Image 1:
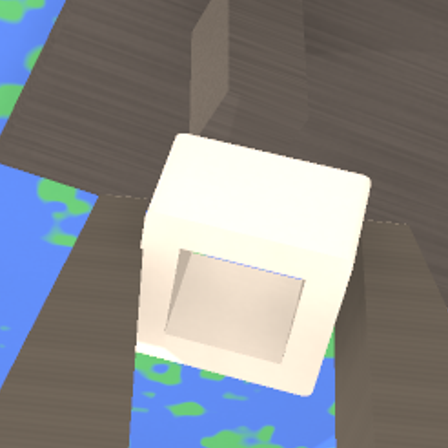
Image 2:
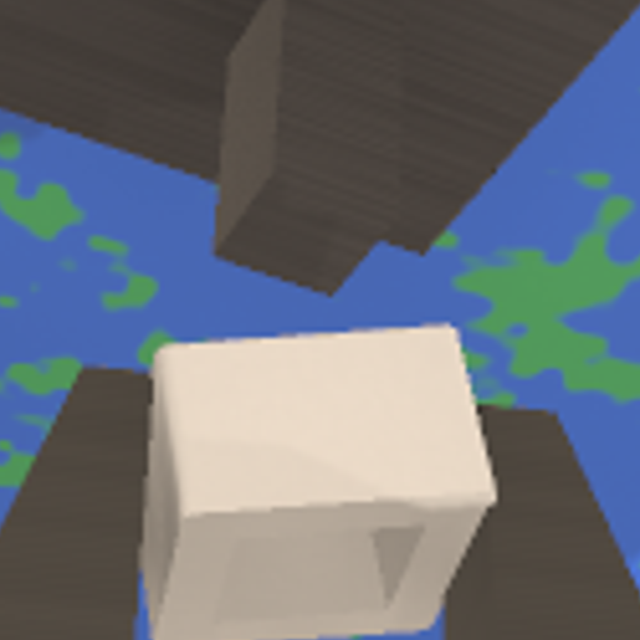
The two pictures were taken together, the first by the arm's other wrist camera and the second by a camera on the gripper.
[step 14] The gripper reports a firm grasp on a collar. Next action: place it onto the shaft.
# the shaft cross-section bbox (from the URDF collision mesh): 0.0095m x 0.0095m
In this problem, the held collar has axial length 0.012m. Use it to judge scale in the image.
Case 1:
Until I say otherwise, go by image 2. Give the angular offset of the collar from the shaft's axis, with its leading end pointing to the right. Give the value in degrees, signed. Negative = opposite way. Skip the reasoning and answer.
-12
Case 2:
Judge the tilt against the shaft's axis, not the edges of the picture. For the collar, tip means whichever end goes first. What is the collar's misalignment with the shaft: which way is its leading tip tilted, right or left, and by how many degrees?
Left, 12 degrees
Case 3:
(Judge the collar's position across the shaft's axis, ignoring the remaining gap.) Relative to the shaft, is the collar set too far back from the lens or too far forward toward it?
Too far back from the lens, 1 mm.
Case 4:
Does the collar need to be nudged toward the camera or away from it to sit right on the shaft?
Toward it
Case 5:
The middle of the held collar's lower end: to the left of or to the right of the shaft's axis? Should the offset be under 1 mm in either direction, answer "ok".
ok
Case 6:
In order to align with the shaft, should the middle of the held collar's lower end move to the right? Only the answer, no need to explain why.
Yes
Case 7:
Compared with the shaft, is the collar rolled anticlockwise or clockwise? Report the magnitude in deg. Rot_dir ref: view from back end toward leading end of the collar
Anticlockwise, 18°
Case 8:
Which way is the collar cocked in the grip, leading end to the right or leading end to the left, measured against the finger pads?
Left
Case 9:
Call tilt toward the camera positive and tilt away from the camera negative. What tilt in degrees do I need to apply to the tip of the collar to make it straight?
-6°
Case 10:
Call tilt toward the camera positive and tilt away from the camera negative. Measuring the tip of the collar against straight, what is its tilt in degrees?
+6°
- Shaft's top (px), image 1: (247, 134)
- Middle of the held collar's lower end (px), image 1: (256, 225)
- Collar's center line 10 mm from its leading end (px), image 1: (236, 291)
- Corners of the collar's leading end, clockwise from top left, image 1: (177, 129), (373, 175), (329, 313), (154, 268)
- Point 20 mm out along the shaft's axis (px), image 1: (250, 274)
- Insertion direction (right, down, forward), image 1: [0.10, -0.79, 0.60]
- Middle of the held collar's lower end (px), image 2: (283, 413)
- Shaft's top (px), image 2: (303, 237)
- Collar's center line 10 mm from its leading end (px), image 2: (309, 545)
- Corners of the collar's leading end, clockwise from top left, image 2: (155, 342), (459, 321), (396, 475), (128, 494)
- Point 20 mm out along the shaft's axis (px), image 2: (290, 470)
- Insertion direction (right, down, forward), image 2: [0.13, -0.85, 0.52]
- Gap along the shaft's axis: 14 mm
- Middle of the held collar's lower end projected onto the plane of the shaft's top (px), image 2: (293, 248)
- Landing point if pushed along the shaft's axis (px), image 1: (254, 126)
